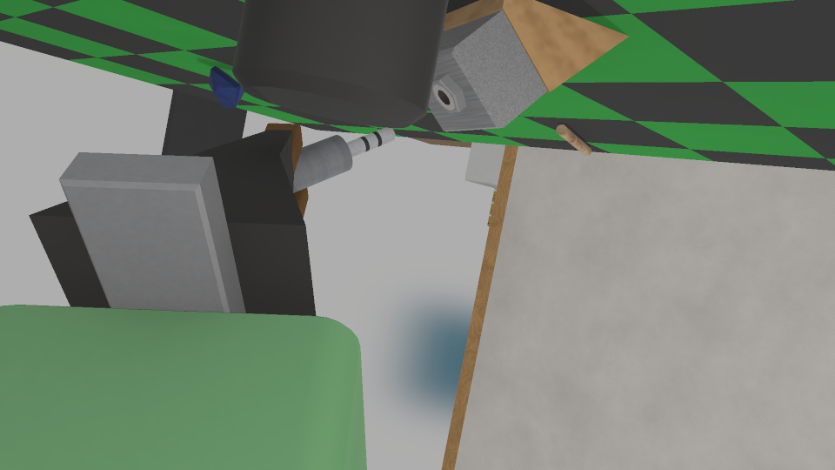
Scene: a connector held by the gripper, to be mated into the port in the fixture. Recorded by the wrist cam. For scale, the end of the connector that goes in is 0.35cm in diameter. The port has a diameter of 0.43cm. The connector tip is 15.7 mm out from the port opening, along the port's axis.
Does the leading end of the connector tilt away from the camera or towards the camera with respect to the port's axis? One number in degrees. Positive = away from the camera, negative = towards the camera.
12
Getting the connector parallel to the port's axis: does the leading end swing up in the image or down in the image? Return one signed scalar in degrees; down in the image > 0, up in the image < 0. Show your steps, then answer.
Leading end at [392, 133]
20 mm back along its center line: [319, 161]
If it were straight, that would be at [326, 184]
The difference has a component of 22.5 px up in the image
At about 4.53 px/mm, that's 22.5 / 4.53 = 5.0 mm
Its rear end leans asin(5.0 / 20) = 14° that way, so its leading end points down in the image
Final answer: -14
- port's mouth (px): [443, 97]
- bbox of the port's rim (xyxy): [437, 90, 450, 105]
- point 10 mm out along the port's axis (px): [413, 121]
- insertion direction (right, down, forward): [0.73, -0.63, 0.26]
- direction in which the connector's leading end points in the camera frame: [0.79, -0.39, 0.48]
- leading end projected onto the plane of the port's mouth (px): [440, 94]
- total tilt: 19 degrees
